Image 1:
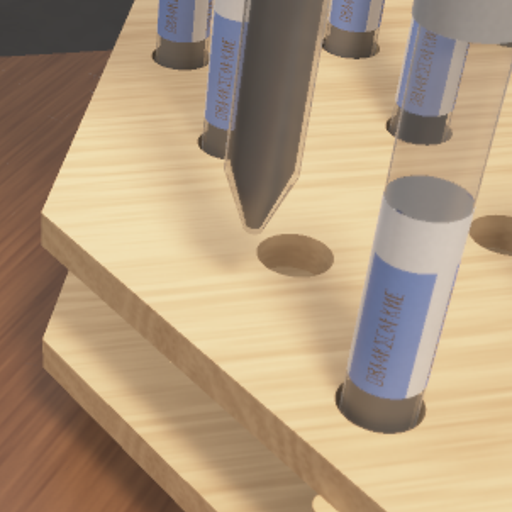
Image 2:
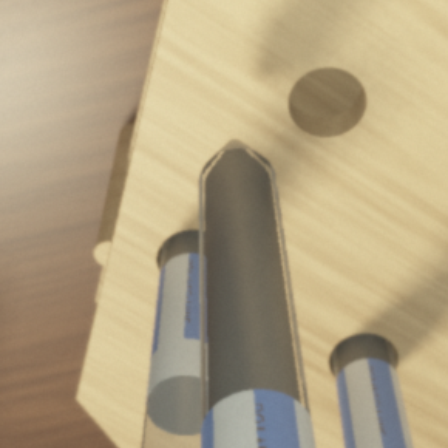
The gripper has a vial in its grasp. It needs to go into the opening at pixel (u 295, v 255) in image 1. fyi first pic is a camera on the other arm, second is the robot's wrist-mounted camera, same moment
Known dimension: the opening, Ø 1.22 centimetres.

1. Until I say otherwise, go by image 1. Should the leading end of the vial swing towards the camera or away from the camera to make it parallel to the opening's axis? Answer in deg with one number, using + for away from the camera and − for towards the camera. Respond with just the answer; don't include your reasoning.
+1.8
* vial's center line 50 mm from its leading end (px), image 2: (255, 411)
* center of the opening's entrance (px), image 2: (327, 102)
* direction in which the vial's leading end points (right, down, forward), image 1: [-0.05, 0.77, 0.64]
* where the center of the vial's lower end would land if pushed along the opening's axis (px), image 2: (234, 108)
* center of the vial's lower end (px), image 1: (252, 229)
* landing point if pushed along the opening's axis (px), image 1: (244, 295)
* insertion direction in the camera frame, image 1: [-0.03, 0.75, 0.66]
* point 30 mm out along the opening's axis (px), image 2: (348, 215)
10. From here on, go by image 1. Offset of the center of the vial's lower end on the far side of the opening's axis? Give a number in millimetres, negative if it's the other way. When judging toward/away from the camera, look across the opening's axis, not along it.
-12.6
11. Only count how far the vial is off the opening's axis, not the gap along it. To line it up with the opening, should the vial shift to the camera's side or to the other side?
the other side
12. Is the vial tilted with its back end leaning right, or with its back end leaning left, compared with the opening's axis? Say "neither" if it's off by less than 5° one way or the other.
neither
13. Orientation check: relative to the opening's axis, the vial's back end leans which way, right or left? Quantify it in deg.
right, 0.9°
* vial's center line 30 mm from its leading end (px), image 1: (283, 25)
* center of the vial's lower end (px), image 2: (234, 146)
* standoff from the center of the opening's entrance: 11.6 mm
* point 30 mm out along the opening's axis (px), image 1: (323, 75)
